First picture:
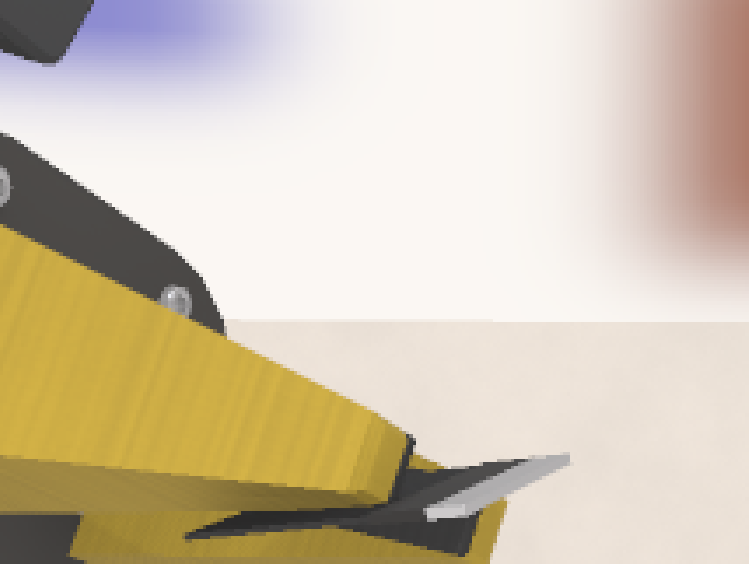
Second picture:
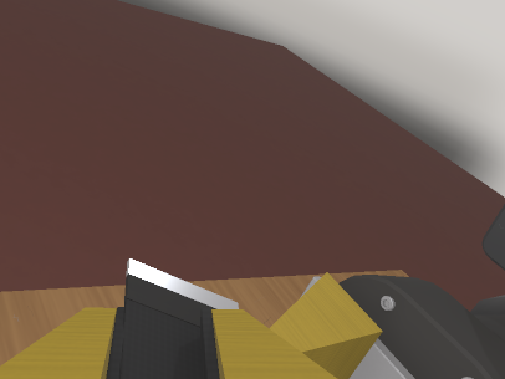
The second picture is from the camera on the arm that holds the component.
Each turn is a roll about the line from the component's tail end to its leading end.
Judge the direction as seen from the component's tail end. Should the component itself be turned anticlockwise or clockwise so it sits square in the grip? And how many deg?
Anticlockwise, 29 degrees
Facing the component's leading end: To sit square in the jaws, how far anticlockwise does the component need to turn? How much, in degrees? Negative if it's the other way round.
-29
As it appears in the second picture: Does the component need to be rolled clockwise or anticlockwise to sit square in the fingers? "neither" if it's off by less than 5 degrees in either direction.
Anticlockwise
